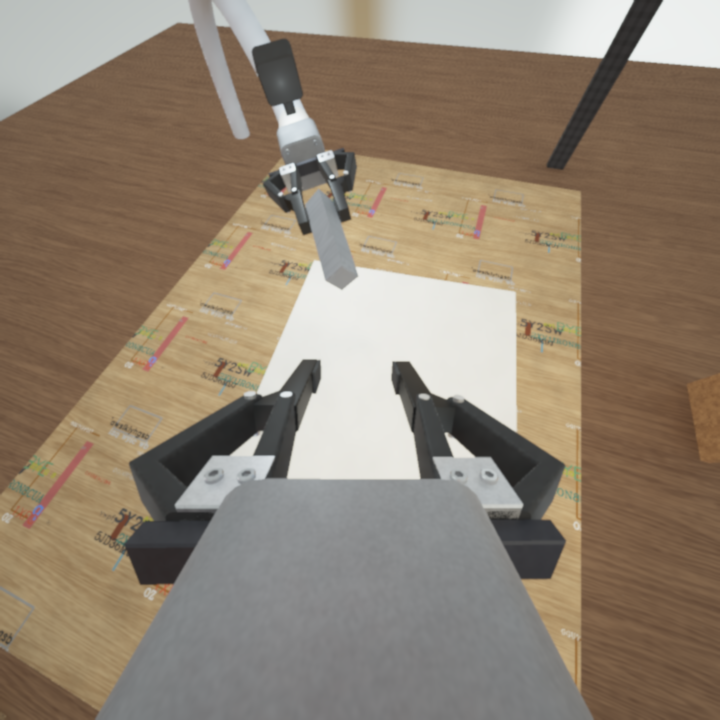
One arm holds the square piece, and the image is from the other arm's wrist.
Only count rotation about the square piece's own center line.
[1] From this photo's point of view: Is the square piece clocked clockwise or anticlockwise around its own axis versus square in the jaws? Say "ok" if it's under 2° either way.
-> Anticlockwise

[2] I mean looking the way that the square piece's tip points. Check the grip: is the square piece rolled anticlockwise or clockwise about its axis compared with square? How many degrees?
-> Clockwise, 30.6°
